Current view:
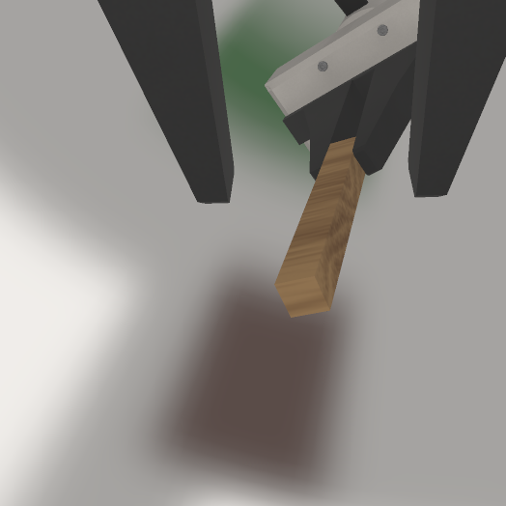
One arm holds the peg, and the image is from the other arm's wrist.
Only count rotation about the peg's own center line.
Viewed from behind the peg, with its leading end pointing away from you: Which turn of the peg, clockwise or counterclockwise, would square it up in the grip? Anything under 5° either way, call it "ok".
clockwise
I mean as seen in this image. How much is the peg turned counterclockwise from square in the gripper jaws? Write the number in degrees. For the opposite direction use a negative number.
-13
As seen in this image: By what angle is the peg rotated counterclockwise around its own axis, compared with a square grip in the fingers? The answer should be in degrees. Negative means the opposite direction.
-13
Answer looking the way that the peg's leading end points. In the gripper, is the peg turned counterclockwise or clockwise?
counterclockwise
